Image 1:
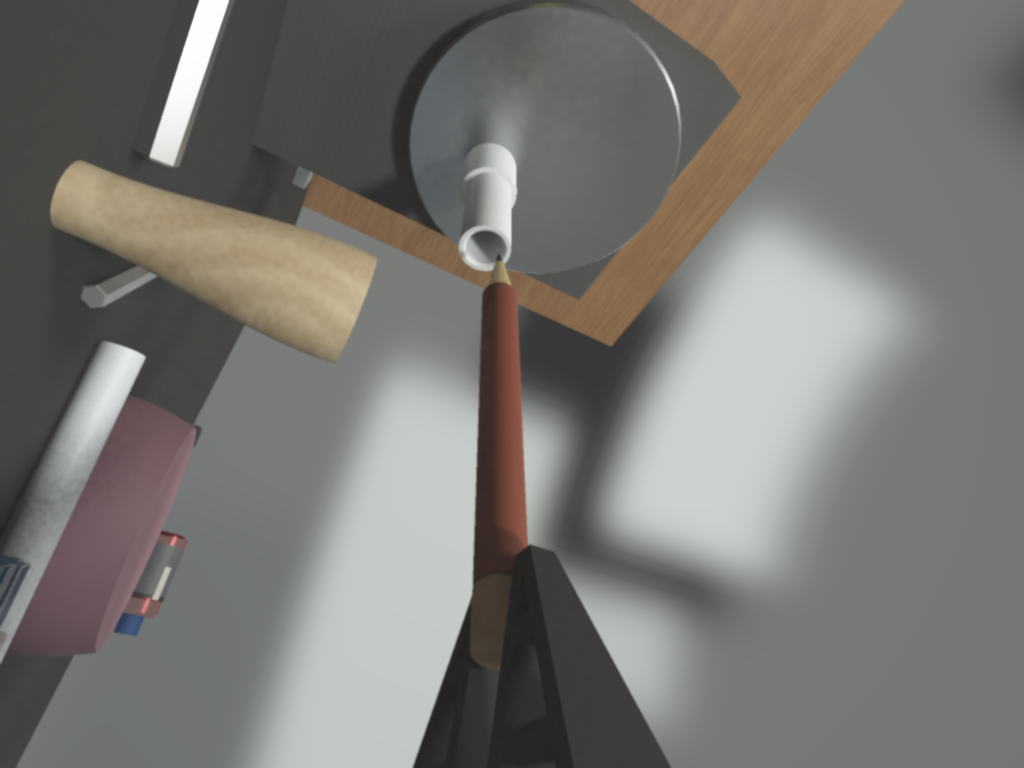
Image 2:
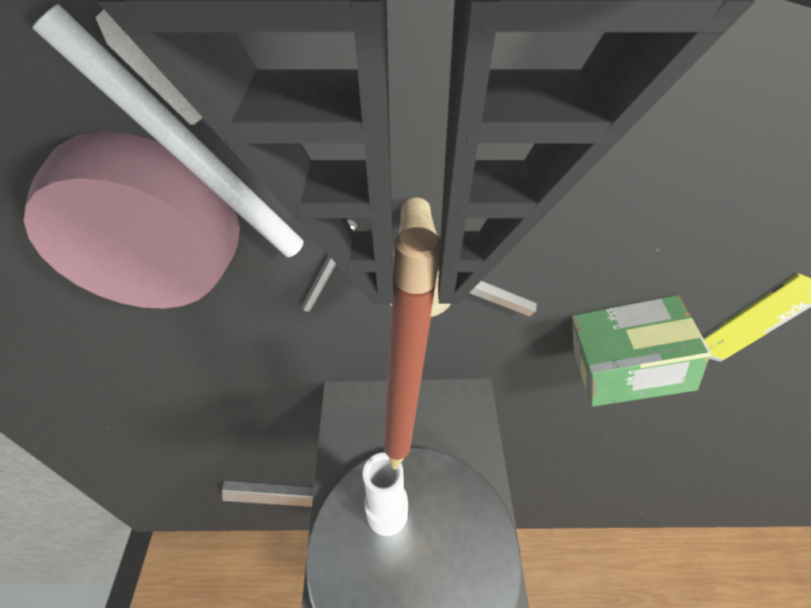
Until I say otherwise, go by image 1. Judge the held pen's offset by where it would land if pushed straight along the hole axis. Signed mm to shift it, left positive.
5 mm

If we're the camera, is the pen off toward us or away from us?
toward us

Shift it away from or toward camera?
Away

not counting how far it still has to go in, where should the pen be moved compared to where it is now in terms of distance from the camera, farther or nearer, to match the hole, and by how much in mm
farther, 3 mm

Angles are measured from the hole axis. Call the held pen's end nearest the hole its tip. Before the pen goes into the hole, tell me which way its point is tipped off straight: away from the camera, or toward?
Away

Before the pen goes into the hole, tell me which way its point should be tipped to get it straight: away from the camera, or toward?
Toward

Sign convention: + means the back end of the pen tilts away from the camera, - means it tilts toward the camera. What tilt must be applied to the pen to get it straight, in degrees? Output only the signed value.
+3
